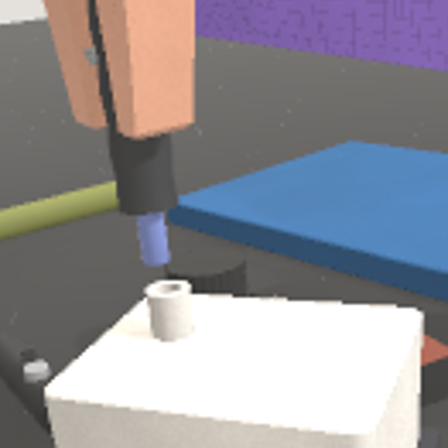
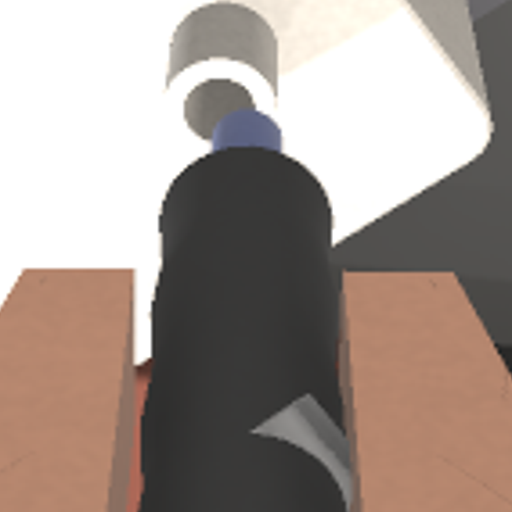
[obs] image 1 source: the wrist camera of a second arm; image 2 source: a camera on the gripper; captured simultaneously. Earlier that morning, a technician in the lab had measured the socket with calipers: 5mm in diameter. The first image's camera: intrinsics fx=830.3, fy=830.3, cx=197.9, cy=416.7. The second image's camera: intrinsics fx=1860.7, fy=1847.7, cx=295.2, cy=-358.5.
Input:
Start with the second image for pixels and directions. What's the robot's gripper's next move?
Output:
Shift the grasped insert 2.0 mm to the left and 0.6 mm further from the camera. Then slide it straight in.
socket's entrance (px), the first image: x=167, y=288
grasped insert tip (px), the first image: x=156, y=261
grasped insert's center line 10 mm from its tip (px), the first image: x=148, y=205
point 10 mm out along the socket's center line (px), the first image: x=160, y=234
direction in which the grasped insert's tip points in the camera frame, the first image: [0.11, 0.86, 0.49]
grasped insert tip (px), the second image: x=247, y=139
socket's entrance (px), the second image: x=219, y=110
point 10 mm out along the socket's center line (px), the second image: x=214, y=188
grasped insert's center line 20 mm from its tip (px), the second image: x=244, y=322
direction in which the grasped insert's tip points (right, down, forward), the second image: [-0.02, -0.26, 0.97]
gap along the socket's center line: 4.7 mm
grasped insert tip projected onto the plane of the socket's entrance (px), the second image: x=248, y=104
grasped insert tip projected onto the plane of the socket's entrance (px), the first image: x=159, y=286
